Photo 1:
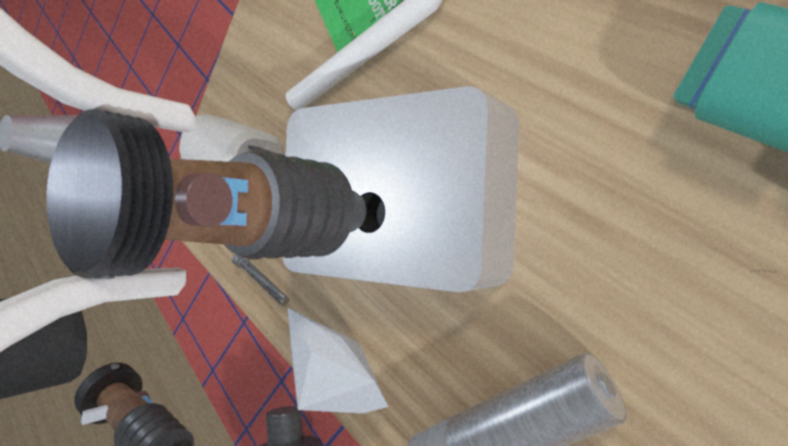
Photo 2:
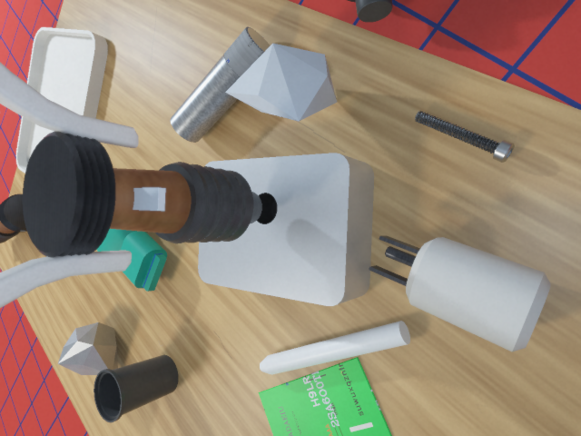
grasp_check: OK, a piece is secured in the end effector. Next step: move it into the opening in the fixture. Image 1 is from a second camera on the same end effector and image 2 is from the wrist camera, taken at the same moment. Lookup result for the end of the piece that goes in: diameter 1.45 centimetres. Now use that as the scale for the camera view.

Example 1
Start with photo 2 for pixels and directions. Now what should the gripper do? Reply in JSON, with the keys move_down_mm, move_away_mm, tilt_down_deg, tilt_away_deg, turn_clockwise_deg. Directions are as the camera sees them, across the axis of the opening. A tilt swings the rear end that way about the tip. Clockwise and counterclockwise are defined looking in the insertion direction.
{"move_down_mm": 0.0, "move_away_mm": 0.0, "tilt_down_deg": 0, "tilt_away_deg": 0, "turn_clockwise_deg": 0}
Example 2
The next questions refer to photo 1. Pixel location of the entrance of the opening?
(368, 212)
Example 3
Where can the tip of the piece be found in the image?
(349, 211)
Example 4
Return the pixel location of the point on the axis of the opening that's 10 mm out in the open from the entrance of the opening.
(350, 211)
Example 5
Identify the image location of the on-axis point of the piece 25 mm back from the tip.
(293, 207)
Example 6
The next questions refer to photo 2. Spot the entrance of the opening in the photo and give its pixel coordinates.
(264, 208)
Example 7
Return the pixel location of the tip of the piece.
(249, 207)
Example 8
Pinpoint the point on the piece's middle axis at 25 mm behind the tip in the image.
(207, 204)
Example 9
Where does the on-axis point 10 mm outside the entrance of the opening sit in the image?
(250, 207)
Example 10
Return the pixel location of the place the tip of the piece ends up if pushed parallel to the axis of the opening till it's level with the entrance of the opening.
(264, 208)
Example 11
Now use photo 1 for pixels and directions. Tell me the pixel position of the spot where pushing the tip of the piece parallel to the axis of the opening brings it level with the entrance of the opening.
(368, 212)
